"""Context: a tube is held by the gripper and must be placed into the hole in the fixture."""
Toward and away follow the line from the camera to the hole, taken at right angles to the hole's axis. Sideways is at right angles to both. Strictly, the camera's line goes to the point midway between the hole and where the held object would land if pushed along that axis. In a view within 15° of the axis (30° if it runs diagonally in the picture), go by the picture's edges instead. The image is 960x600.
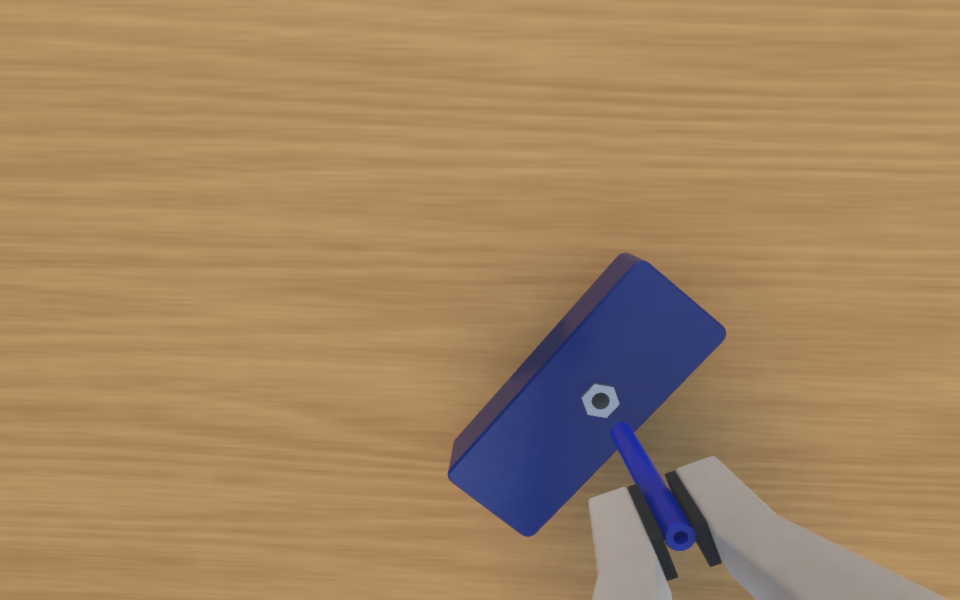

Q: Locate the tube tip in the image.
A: (620, 432)
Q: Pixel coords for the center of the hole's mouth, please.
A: (600, 401)
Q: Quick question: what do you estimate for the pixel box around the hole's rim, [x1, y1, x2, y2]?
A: [591, 392, 609, 409]
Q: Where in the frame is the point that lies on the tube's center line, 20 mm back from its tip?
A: (641, 467)
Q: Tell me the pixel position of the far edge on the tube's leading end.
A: (625, 440)
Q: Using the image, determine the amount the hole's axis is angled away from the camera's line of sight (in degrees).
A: 25
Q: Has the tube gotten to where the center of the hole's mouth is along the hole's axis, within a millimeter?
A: no
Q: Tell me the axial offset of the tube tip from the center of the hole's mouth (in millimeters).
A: 35.8
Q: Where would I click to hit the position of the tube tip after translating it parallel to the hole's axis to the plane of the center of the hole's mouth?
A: (596, 385)
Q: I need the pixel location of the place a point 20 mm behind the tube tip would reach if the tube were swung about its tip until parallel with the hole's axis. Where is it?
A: (639, 469)
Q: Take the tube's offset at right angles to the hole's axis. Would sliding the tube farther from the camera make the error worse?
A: No
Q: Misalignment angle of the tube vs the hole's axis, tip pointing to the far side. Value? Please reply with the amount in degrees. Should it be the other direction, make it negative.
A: 1
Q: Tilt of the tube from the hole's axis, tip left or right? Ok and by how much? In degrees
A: 1 degree left
